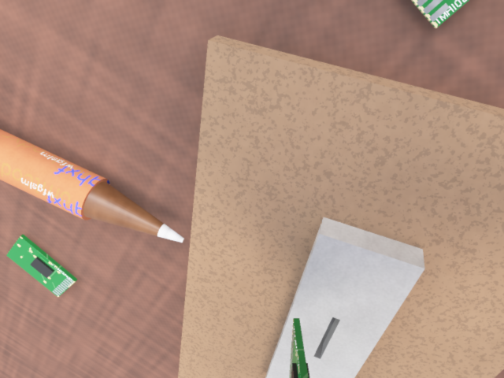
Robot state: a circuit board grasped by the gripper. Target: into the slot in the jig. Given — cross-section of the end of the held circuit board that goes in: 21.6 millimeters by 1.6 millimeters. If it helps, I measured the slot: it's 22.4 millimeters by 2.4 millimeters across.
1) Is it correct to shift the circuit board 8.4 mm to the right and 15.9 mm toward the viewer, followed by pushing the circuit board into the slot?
No. That move goes the wrong way. Tilt the circuit board's back end 17° to the left and 7° away from the viewer, pivoting on its leading end. Roll it 11° clockwise, as seen from its back end. Shift the circuit board 8.4 mm to the right and 15.9 mm away from the viewer. Then slide it straight in.

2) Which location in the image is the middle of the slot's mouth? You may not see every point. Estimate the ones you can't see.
[326, 339]

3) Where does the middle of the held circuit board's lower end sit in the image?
[294, 347]

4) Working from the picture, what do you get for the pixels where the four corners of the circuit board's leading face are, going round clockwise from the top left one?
[293, 317], [299, 317], [294, 374], [289, 374]

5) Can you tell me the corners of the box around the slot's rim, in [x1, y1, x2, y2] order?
[313, 317, 340, 359]

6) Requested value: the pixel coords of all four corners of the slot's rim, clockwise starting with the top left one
[332, 317], [340, 319], [320, 359], [313, 356]

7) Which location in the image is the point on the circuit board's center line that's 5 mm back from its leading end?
[296, 363]

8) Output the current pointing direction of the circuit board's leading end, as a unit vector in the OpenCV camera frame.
[0.00, -0.45, 0.89]

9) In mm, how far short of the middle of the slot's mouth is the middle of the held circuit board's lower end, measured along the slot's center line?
16.8 mm

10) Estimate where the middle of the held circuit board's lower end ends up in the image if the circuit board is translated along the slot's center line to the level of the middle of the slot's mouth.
[305, 299]
